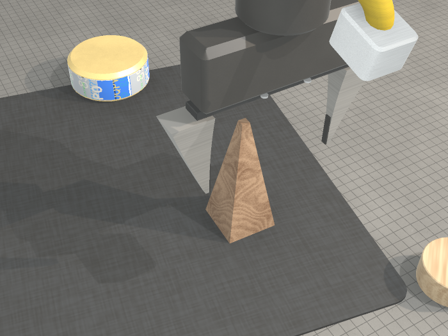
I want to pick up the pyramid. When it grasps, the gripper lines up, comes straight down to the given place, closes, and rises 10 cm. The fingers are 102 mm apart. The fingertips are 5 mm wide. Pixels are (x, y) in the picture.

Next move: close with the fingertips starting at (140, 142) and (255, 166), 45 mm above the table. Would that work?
No.
